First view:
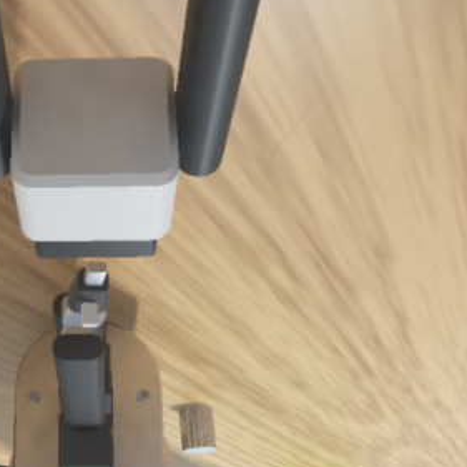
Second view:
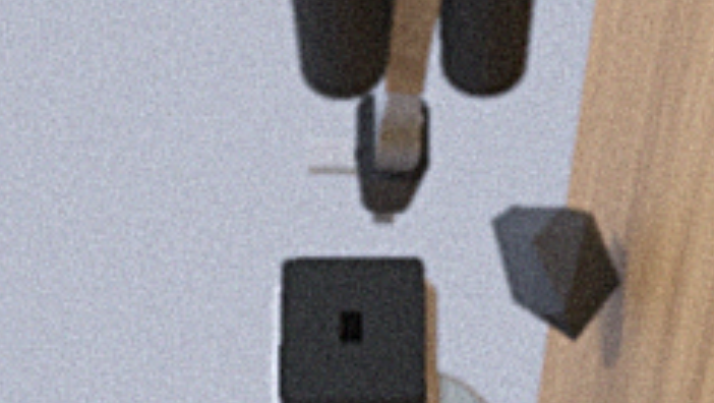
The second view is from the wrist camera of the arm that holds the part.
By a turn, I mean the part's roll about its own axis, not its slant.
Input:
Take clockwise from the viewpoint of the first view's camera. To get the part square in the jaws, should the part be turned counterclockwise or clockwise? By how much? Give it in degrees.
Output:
0°

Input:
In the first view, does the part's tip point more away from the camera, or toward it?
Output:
toward
